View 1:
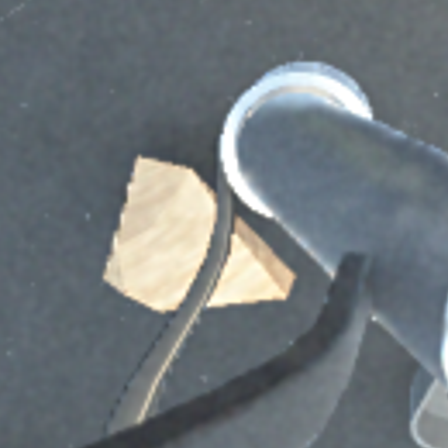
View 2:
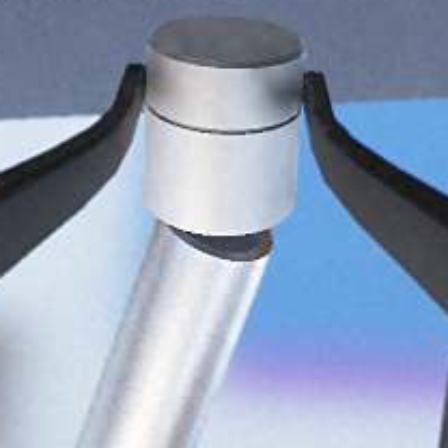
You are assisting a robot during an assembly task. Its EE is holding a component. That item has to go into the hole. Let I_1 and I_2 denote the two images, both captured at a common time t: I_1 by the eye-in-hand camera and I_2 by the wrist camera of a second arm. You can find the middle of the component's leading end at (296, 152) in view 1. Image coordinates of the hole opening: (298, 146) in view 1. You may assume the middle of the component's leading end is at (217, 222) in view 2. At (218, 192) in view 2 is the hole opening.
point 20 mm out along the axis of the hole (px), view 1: (292, 162)
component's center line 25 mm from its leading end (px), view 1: (330, 175)
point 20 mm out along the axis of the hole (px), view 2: (213, 287)
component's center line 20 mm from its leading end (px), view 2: (184, 312)
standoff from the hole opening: 0.0062 m
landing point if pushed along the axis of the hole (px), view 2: (218, 192)
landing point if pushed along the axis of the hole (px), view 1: (298, 147)
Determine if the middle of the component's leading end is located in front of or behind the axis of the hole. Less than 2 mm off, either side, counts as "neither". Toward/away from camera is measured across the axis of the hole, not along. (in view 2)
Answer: neither
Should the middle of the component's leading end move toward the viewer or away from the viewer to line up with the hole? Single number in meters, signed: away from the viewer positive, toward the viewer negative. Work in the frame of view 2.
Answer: +0.0002
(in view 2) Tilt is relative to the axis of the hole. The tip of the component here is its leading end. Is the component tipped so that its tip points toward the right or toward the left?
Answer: Its tip points toward the right.
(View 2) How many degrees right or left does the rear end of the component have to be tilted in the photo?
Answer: 16° right.
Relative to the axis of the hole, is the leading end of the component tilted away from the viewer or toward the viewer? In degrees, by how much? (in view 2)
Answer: 1° away
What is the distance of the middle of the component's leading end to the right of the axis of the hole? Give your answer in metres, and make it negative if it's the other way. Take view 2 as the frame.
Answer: 0.0000
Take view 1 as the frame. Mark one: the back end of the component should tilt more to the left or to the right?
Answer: left
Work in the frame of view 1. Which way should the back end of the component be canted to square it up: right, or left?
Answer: It should be canted left.
